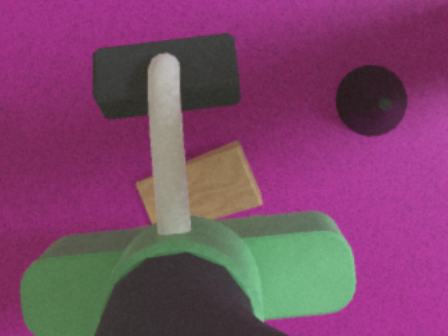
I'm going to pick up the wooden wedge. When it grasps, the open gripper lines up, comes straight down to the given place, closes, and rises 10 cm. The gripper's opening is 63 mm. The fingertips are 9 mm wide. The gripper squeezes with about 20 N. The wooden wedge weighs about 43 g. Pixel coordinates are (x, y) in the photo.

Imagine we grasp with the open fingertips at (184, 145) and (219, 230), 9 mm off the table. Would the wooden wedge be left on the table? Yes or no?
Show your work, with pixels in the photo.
Way in: clear.
The fingers overlap it by 19 mm from their tips.
Width at the pads: 39 mm
Once gripped, the pads press on it head-on.
Weight: about 43 g
Center of mass: (212, 184), 8 mm horizontally from the middle of where it's gripped
The pads can hold that.
Answer: No
